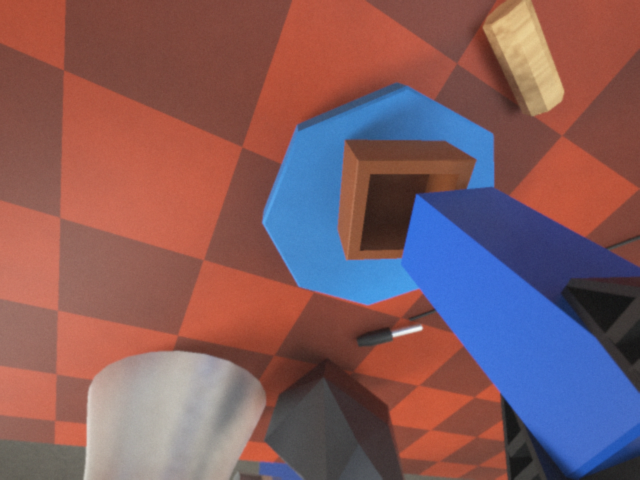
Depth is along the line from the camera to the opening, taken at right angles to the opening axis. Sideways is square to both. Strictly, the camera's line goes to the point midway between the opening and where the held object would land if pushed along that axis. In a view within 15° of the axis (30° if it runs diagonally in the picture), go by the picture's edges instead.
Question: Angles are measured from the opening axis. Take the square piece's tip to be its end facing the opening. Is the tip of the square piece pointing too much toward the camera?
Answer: Yes
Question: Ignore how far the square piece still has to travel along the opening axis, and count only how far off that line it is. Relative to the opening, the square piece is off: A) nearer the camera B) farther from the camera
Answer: B
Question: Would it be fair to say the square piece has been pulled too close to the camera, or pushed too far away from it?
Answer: pushed
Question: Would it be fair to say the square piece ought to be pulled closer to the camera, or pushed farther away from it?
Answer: pulled
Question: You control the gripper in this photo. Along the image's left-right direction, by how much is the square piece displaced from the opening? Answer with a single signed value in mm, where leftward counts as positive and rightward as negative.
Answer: -6.2 mm
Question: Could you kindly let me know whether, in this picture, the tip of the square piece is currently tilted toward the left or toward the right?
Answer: The tip is tilted toward the left.
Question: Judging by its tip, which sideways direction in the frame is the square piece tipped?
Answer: Left
